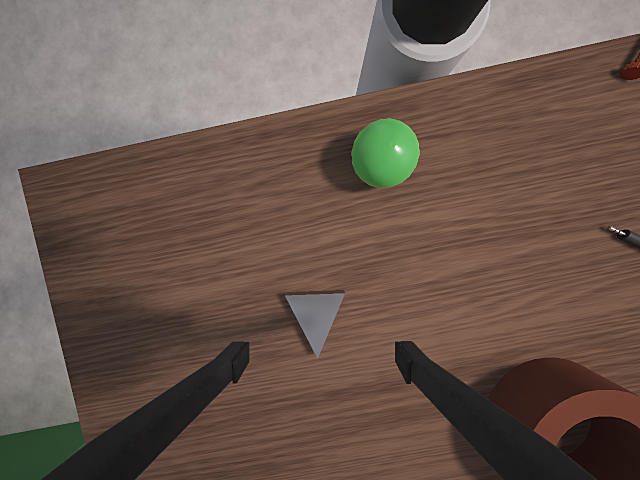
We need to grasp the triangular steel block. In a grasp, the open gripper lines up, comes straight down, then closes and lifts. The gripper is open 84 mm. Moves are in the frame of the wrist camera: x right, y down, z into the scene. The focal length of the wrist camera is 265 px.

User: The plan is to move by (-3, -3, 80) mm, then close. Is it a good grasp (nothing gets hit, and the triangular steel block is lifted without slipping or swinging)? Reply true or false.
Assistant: true

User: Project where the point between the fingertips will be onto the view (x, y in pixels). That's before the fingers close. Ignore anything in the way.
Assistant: (317, 310)

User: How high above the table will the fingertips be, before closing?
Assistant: 9 mm
